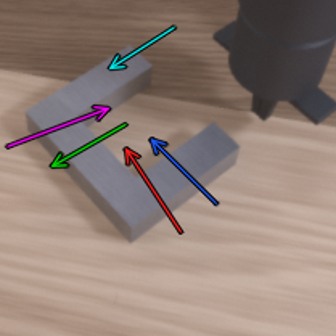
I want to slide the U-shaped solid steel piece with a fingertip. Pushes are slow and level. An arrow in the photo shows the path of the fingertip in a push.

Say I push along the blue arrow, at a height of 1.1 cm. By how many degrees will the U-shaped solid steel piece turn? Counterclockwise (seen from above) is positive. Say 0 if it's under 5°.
14
